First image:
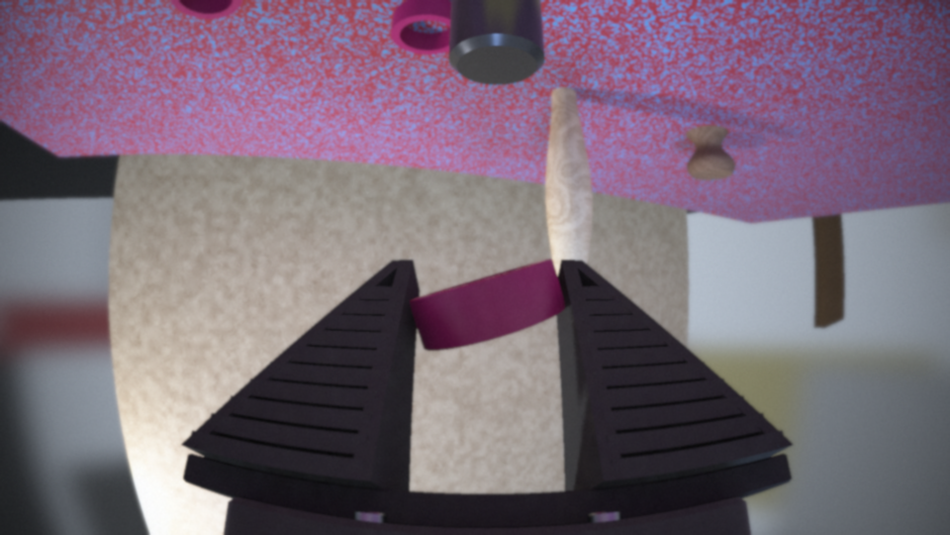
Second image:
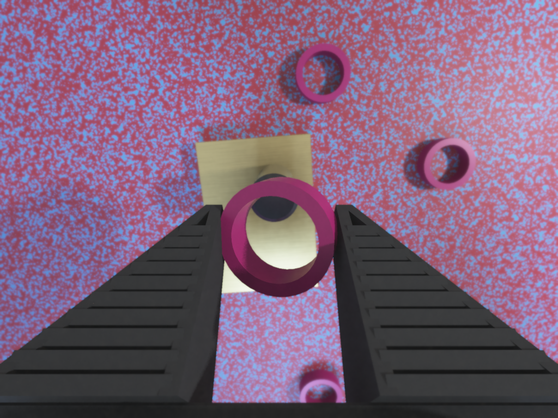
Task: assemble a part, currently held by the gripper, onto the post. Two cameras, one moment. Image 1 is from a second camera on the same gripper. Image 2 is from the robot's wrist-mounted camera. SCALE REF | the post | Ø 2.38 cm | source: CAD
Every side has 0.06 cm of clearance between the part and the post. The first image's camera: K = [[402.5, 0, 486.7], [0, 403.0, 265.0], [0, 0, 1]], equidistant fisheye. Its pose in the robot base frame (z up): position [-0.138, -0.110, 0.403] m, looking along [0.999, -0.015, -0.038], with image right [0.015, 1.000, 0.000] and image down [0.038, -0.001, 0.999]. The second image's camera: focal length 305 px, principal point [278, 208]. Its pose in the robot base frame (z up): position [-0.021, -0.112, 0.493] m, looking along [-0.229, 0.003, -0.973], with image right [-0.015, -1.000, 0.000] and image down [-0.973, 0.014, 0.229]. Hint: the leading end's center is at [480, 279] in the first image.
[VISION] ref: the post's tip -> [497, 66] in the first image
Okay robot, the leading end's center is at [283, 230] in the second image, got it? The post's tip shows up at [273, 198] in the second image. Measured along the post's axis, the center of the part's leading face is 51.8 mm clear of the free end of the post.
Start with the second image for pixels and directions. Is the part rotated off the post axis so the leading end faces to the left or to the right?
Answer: right

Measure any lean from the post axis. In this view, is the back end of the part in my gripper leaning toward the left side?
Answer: Yes

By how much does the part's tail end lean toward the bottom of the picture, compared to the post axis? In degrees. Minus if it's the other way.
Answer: -1

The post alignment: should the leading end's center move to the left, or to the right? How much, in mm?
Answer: left, 3.9 mm

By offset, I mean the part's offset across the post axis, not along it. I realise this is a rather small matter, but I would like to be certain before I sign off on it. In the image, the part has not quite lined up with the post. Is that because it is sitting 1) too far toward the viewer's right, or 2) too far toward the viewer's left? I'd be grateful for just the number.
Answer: 1
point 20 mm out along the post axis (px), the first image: [497, 140]
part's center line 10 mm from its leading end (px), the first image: [493, 322]
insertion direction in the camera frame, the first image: [0.00, -1.00, 0.04]
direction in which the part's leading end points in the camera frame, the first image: [-0.28, -0.96, 0.01]
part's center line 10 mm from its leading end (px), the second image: [274, 240]
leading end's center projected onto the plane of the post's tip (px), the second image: [282, 197]
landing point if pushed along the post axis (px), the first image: [481, 67]

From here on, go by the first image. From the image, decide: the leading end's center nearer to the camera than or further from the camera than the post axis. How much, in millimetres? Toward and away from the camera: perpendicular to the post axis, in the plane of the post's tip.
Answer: further, 0.5 mm
